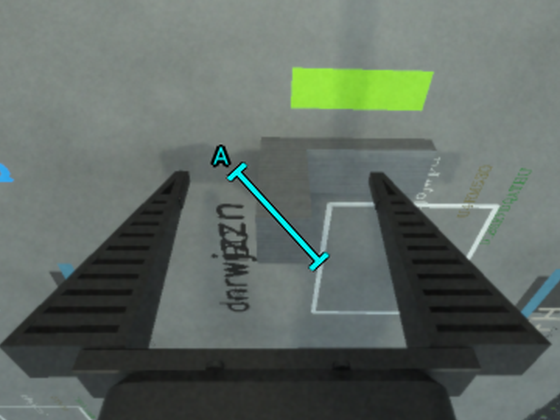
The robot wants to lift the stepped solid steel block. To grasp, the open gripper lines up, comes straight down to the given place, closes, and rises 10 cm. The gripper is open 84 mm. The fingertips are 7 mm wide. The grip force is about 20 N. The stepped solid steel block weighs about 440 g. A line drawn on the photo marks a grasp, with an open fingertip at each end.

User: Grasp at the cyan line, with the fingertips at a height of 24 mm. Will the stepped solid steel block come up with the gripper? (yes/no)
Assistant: no
